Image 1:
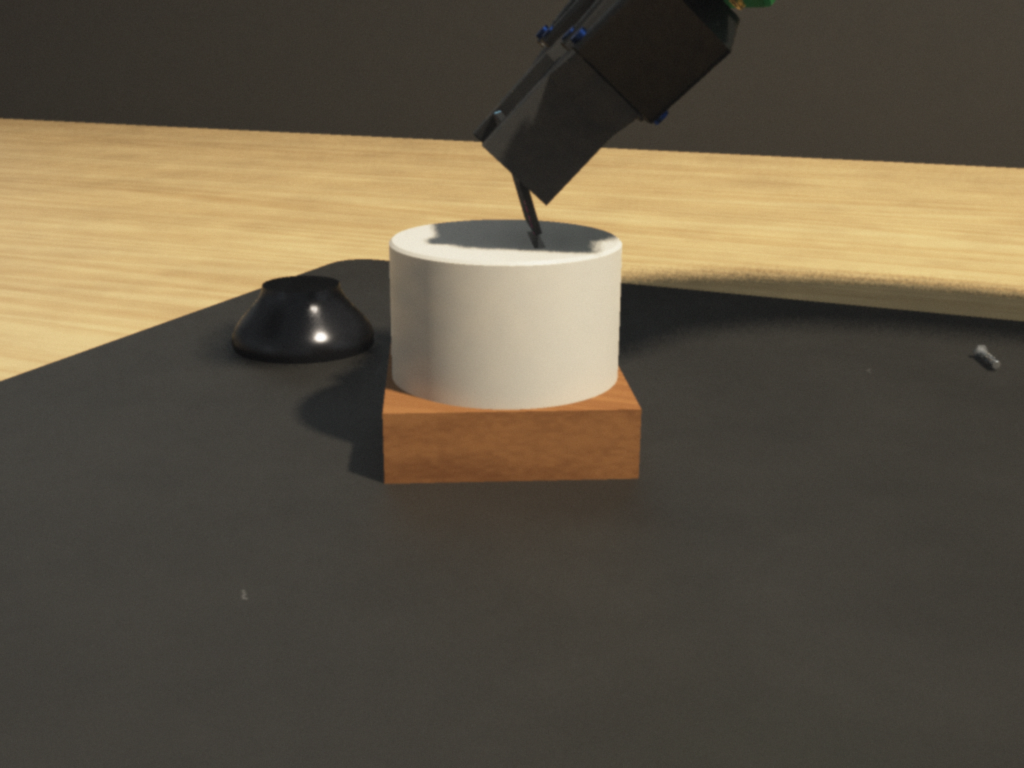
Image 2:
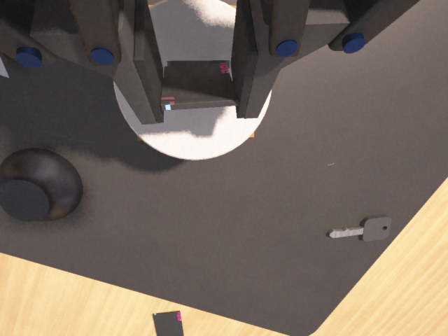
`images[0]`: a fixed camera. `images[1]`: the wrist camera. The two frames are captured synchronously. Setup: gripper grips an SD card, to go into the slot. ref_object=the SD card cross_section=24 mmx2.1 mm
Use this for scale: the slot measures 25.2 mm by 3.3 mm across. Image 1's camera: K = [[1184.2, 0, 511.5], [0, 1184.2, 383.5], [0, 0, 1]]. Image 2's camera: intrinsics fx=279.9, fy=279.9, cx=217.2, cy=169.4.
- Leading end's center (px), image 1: [533, 226]
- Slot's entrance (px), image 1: [536, 239]
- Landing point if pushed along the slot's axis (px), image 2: [195, 66]
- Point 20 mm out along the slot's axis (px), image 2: [199, 67]
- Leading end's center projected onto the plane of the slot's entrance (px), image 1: [533, 238]
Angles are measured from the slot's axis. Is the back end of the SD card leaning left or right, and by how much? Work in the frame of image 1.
Left, 17°
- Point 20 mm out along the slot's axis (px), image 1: [537, 168]
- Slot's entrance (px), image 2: [198, 64]
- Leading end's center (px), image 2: [195, 67]
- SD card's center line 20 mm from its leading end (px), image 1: [513, 158]
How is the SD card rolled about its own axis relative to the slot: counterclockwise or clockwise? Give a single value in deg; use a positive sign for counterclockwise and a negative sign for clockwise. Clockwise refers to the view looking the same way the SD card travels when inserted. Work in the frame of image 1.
+2
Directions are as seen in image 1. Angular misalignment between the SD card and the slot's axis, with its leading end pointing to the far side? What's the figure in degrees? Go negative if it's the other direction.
+4
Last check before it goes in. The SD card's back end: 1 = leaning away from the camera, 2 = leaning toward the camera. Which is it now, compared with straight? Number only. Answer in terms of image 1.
2
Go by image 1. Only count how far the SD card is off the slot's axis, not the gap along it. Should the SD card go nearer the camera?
Yes
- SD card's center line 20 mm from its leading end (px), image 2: [198, 88]
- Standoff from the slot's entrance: 3.6 mm
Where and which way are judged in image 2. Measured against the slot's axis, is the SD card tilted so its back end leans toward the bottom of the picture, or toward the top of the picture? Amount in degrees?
17° down
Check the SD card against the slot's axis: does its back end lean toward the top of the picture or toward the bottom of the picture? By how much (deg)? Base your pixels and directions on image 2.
17° down
